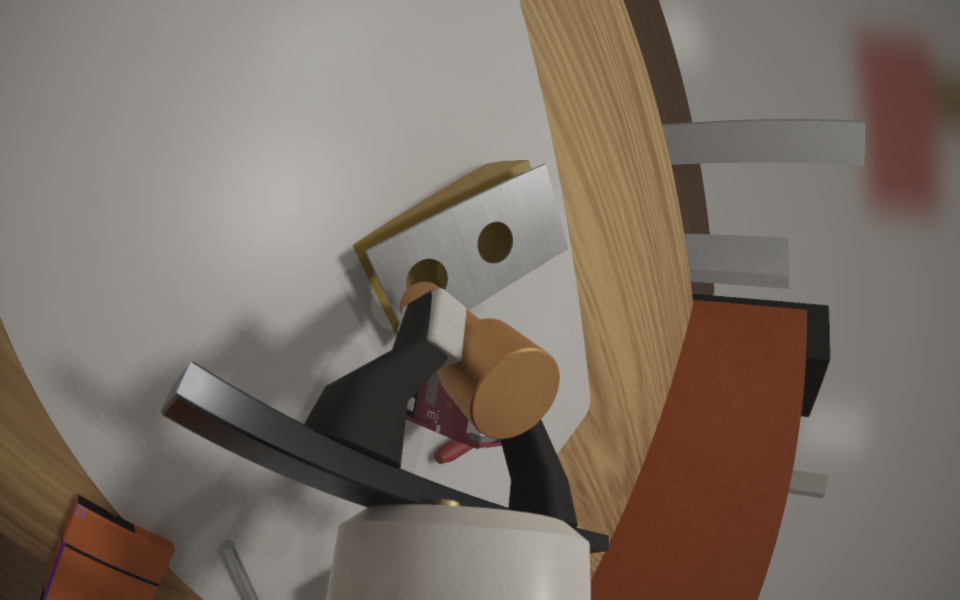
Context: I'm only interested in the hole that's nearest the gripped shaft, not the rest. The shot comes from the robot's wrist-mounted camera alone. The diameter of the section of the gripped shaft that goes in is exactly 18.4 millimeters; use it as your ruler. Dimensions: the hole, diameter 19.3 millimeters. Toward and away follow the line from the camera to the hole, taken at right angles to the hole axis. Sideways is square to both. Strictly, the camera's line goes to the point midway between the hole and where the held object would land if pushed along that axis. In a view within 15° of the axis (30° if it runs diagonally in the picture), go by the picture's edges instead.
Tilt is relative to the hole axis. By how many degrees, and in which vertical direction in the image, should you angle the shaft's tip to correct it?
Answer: 4° down

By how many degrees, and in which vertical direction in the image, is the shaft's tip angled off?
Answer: 4° up

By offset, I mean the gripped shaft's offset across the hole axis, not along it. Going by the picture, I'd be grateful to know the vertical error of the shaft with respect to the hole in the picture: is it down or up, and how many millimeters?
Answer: Down, 8.9 mm

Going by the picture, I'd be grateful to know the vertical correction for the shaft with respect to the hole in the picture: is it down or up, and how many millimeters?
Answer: Up, 8.9 mm

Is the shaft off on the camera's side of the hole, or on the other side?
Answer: the camera's side

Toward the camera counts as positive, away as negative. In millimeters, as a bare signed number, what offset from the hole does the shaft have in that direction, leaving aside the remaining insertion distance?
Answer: 4.9

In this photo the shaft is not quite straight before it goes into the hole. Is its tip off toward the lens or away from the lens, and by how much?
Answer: Away from the lens, 2°

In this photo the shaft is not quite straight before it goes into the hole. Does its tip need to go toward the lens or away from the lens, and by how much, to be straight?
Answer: Toward the lens, 2°

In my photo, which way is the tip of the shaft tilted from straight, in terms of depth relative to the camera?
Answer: Away from the camera
